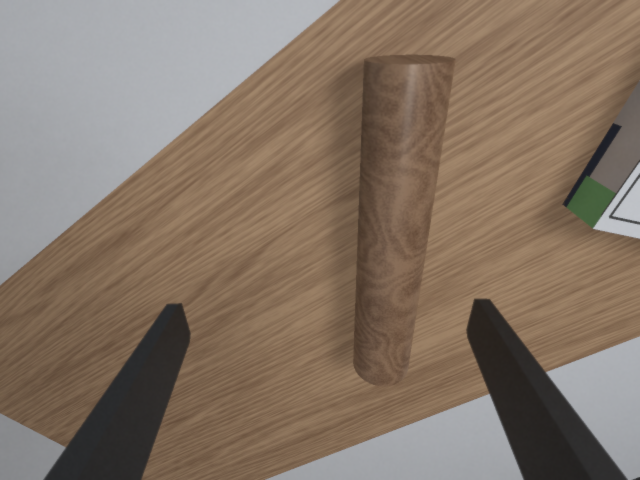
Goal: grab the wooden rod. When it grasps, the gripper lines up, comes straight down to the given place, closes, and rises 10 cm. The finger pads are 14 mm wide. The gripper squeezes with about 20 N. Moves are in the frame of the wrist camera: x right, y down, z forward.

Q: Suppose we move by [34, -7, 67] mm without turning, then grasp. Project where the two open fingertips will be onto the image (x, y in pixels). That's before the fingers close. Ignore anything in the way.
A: [315, 270] and [483, 267]

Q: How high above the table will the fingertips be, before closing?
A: 31 mm

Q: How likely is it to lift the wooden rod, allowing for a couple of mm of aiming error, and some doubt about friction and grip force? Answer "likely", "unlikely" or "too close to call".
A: unlikely

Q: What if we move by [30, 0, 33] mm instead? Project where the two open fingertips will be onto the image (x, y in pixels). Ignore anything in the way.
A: [303, 299] and [516, 295]

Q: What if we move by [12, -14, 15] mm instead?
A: [242, 264] and [489, 260]

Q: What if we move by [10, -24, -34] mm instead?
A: [174, 222] and [609, 214]
